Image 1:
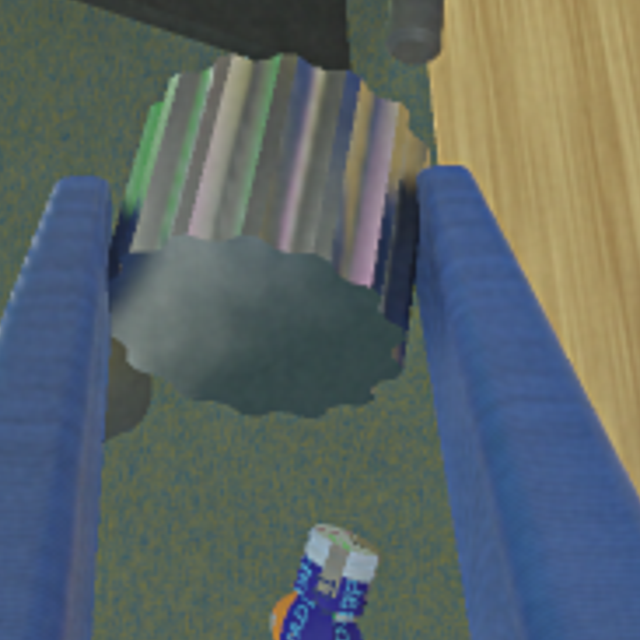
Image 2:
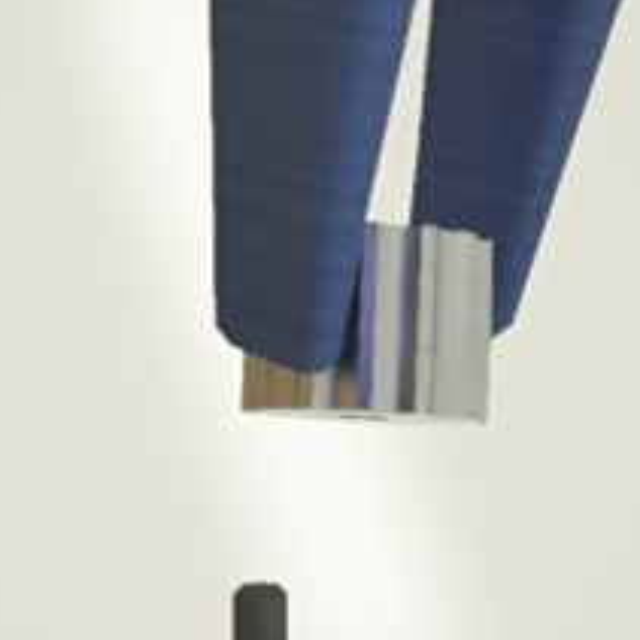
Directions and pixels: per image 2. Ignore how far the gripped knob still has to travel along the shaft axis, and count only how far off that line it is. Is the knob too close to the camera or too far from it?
Too far

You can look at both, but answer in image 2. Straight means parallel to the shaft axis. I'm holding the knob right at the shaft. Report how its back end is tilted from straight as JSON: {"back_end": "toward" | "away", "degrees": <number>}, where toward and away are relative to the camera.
{"back_end": "away", "degrees": 2}

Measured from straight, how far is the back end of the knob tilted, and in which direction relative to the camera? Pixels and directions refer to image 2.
2°, away from the camera

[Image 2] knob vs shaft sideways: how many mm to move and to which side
10 mm, left

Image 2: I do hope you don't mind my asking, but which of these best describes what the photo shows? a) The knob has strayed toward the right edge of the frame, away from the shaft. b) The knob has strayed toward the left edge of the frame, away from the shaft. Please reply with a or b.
a

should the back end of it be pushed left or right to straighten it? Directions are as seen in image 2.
left

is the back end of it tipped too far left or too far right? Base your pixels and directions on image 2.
right
